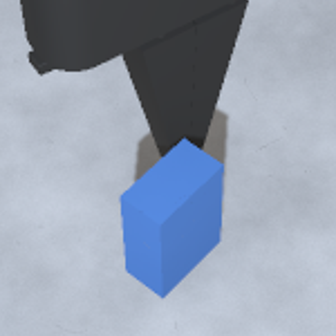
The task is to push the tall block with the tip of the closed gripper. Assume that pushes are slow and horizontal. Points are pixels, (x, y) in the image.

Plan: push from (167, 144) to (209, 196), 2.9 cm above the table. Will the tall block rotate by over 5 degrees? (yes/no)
yes
